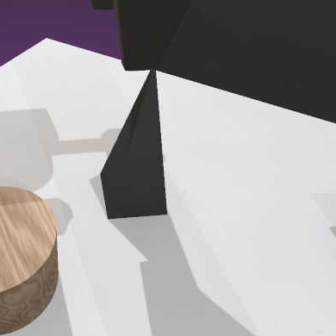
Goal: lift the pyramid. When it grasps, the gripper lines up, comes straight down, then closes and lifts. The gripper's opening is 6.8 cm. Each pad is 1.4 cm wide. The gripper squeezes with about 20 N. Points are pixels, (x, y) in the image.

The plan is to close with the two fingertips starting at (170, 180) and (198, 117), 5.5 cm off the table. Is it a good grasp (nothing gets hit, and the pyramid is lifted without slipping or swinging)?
No
